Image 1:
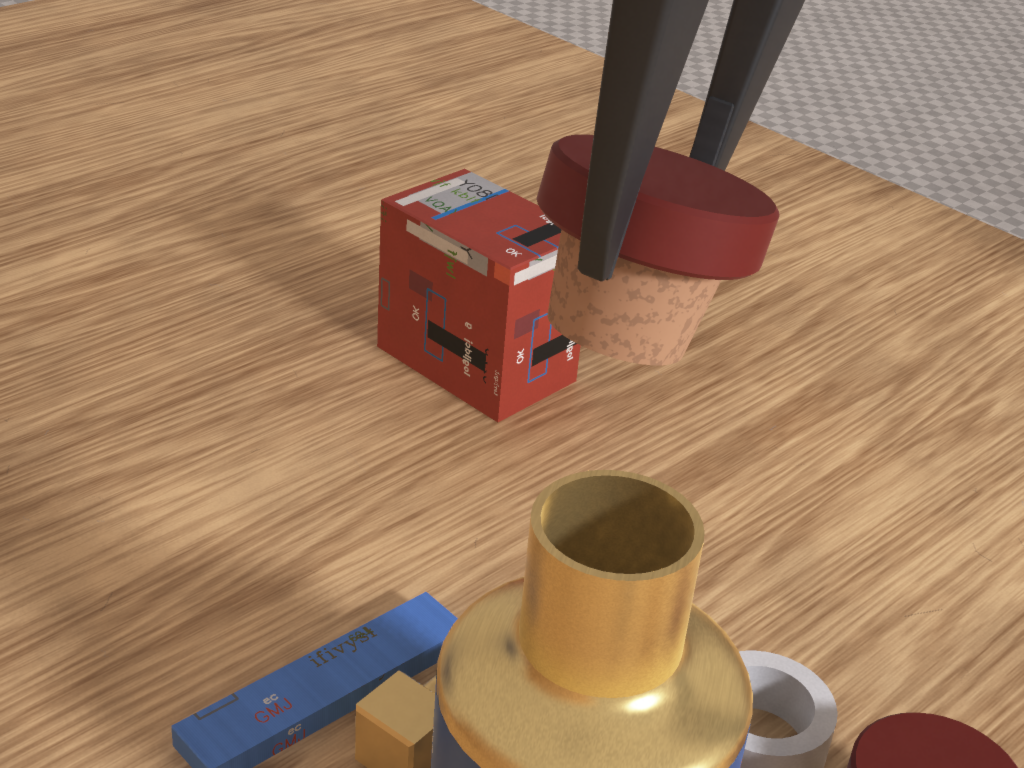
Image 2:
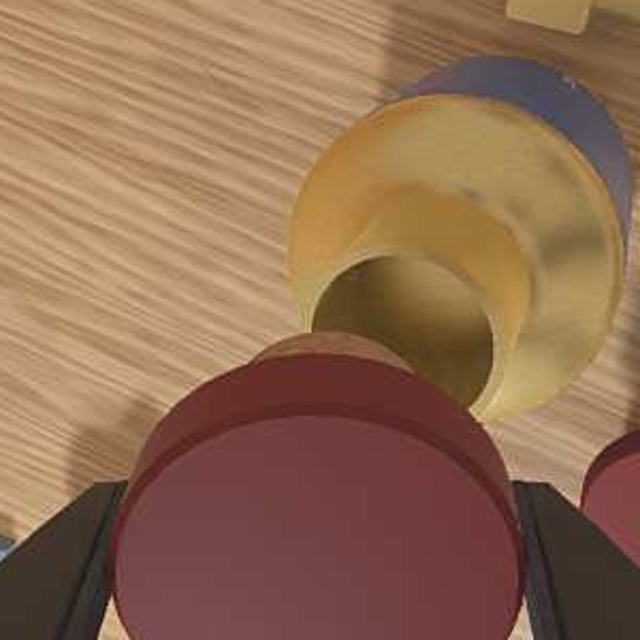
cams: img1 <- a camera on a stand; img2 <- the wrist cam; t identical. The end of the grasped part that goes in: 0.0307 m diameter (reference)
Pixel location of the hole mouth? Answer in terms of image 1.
(617, 522)

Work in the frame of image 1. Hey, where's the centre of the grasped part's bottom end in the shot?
(615, 333)

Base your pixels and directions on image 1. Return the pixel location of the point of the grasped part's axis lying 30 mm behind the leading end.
(663, 184)

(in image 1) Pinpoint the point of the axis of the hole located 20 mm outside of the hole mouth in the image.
(629, 443)

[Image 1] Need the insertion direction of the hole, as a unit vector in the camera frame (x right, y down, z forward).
[-0.07, 0.83, 0.56]

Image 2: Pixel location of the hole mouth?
(400, 345)

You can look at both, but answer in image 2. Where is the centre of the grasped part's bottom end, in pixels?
(327, 424)

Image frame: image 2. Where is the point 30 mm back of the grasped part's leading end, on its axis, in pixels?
(317, 575)

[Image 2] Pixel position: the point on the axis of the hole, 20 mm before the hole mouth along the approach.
(370, 393)

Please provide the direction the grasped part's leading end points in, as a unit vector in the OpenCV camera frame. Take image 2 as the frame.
[0.00, -0.43, 0.90]

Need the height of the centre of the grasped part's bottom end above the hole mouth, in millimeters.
43.3 mm

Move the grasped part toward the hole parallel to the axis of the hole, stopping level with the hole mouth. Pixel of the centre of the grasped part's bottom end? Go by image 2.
(402, 312)

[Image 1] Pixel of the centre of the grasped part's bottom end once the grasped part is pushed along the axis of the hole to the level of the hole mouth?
(591, 512)

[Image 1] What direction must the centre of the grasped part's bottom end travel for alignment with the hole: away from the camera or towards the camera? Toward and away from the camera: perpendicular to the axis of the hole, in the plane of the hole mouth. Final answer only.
Towards

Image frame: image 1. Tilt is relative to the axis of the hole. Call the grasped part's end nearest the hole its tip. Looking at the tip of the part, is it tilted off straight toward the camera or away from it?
Toward

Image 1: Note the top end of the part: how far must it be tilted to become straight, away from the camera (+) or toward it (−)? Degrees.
-12°

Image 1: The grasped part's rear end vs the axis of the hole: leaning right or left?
Right

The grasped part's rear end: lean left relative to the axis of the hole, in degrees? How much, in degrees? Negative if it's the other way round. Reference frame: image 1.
-10

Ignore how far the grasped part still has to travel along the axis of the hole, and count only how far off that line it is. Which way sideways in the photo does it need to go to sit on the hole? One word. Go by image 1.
right

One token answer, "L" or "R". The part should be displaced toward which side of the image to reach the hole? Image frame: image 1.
R
